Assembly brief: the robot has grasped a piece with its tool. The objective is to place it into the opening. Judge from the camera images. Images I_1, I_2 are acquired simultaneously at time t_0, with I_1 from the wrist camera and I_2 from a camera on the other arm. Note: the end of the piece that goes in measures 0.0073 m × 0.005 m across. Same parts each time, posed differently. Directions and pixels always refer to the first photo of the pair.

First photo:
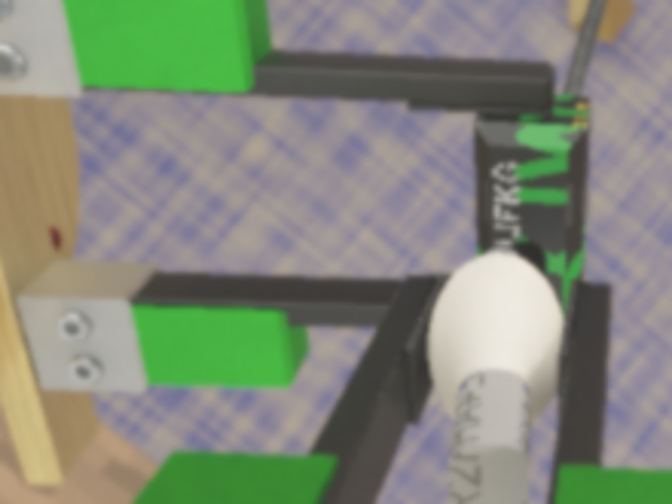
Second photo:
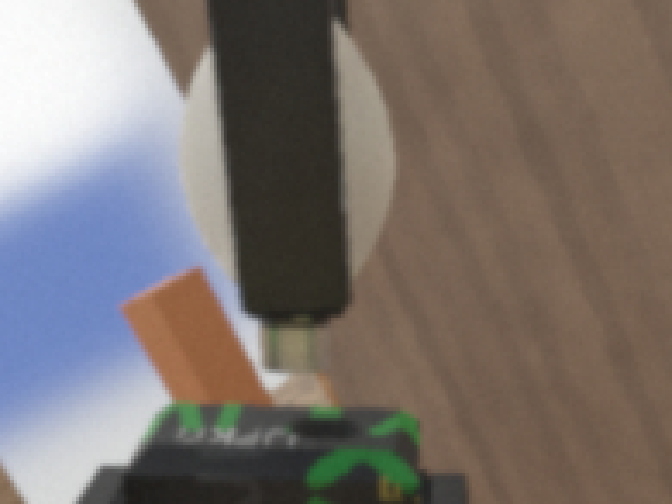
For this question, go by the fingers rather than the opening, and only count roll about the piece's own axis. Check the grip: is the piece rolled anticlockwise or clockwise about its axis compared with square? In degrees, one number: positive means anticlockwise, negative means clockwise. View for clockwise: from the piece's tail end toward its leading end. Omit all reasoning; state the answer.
0
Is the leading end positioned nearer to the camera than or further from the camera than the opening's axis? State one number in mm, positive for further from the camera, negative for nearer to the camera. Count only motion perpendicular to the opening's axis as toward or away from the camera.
-2.3
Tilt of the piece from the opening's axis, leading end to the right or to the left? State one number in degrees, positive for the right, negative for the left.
-5
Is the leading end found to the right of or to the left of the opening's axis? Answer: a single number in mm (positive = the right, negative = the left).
-3.2
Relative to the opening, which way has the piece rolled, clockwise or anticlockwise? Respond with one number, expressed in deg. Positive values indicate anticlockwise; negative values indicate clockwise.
1
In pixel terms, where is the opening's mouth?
x=526, y=265

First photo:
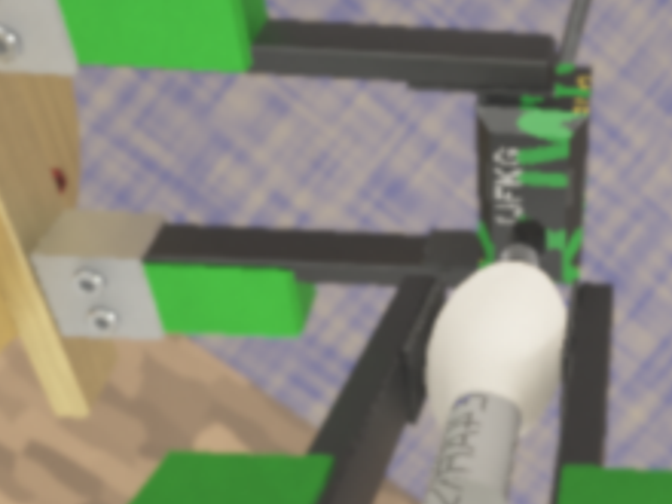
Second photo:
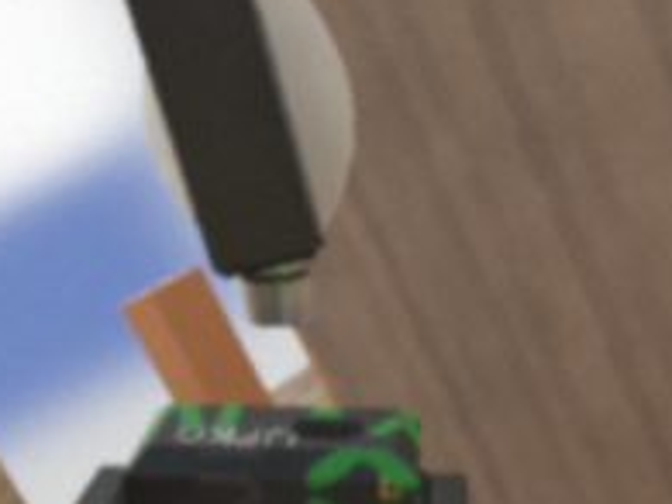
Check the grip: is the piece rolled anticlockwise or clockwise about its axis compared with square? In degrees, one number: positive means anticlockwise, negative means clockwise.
-21
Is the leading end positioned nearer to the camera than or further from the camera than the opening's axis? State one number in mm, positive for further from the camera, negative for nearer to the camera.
-4.5
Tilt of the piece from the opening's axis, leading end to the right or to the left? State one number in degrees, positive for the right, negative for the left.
1
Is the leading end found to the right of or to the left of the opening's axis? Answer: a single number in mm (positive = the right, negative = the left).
-0.8
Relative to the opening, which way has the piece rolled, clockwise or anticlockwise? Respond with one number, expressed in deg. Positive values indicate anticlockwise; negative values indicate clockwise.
-19
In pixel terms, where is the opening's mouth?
x=527, y=240
